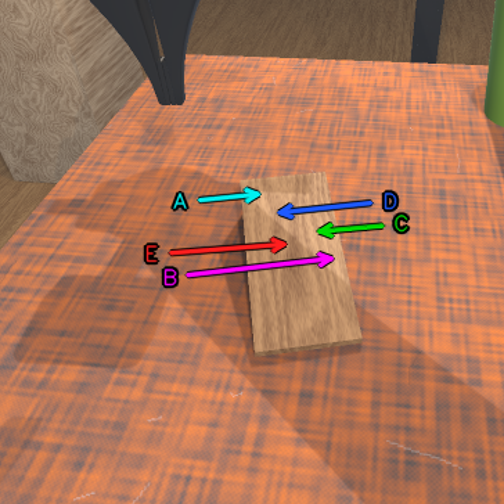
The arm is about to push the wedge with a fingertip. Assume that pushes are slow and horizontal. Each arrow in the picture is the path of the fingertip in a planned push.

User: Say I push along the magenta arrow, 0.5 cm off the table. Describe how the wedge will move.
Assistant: It slides, and turns counterclockwise by about 45° (seen from above).
